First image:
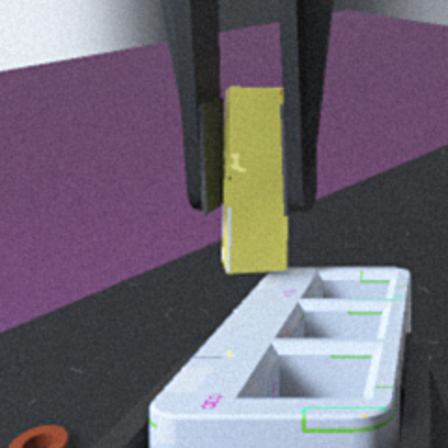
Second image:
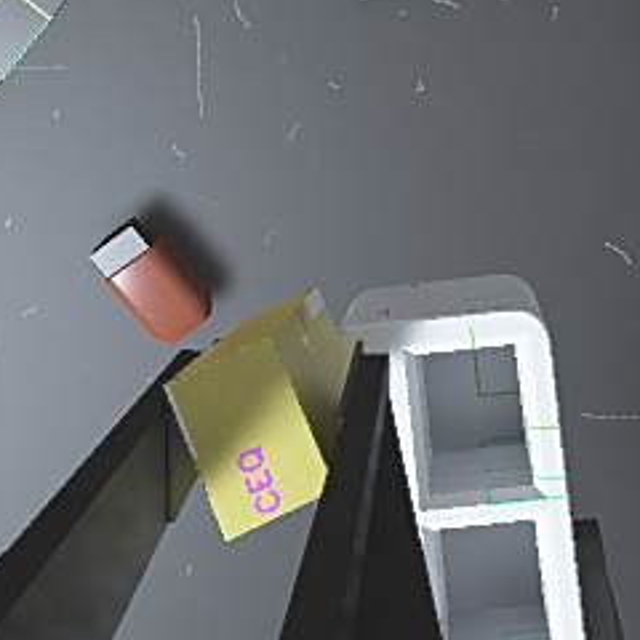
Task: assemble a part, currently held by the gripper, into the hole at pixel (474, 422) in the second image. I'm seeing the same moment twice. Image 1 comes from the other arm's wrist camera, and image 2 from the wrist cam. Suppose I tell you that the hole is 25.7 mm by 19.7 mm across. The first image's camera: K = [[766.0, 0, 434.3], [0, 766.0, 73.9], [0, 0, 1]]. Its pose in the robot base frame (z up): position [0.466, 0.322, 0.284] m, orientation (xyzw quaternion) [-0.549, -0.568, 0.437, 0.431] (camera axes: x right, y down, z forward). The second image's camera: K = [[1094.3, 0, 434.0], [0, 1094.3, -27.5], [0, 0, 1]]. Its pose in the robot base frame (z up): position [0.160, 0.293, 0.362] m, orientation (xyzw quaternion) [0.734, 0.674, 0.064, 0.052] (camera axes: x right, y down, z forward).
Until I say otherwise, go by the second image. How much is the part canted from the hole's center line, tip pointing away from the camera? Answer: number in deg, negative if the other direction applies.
2.5
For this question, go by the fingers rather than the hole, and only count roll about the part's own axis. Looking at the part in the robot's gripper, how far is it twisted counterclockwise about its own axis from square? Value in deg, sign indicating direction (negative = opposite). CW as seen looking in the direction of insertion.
25.4
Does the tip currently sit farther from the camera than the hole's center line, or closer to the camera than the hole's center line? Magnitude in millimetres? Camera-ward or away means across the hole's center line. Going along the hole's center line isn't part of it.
4 mm closer
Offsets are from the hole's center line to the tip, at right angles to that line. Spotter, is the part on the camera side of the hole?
Yes
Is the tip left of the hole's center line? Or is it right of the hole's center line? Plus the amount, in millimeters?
34 mm left
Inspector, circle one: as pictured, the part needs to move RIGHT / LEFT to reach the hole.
Right
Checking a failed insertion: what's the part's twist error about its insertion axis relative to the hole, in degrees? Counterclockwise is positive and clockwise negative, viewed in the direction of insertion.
18.6°
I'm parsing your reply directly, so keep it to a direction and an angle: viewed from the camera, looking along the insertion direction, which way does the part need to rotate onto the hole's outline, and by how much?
clockwise 18.6°
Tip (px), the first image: [253, 265]
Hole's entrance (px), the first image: [352, 284]
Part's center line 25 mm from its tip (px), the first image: [254, 179]
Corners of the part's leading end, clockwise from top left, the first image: [222, 260], [276, 257], [286, 270], [226, 273]
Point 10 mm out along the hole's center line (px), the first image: [352, 247]
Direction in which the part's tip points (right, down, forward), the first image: [0.00, 1.00, -0.07]
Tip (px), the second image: [301, 361]
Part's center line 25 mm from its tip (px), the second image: [279, 392]
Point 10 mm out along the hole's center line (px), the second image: [475, 439]
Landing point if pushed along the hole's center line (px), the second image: [302, 358]
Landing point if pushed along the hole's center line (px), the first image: [253, 271]
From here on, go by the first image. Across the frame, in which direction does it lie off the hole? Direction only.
left
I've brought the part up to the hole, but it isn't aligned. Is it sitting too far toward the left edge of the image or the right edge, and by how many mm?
The left edge, 28 mm
